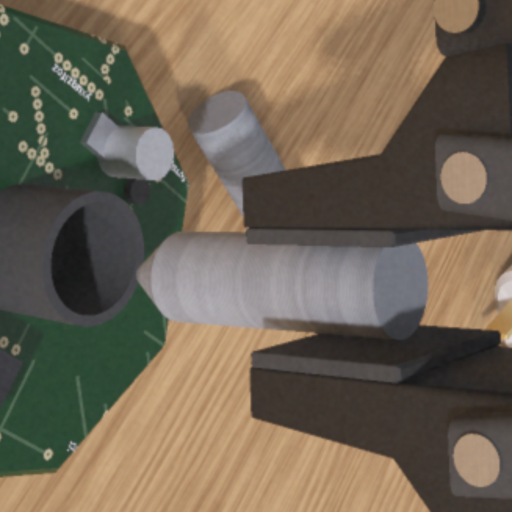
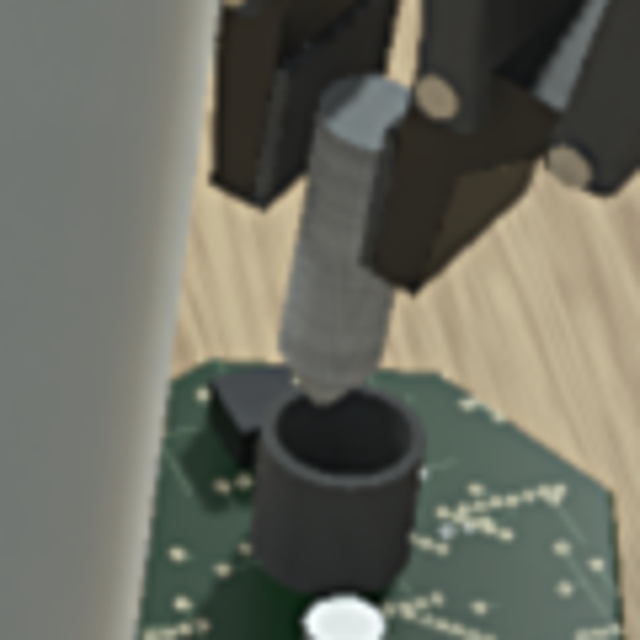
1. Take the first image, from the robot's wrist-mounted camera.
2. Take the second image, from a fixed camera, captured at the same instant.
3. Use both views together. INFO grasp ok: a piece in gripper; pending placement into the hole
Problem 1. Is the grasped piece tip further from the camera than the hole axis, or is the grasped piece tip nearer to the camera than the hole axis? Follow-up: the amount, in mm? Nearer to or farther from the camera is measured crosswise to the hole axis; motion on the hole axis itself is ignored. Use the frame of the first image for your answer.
further, 3.0 mm

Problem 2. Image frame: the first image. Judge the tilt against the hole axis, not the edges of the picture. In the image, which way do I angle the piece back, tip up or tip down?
Tip up
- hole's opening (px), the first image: (95, 258)
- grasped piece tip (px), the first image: (144, 274)
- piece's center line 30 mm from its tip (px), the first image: (335, 283)
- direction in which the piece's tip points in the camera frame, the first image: [-0.80, 0.05, 0.59]
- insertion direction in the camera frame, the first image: [-0.80, -0.02, 0.60]
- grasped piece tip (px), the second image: (321, 394)
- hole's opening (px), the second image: (343, 432)
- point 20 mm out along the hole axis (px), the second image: (361, 284)
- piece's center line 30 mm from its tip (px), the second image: (363, 177)
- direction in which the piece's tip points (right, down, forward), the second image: [-0.10, 0.71, 0.70]
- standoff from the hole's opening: 6.1 mm
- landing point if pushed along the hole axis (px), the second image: (316, 439)
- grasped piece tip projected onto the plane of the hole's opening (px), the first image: (111, 269)
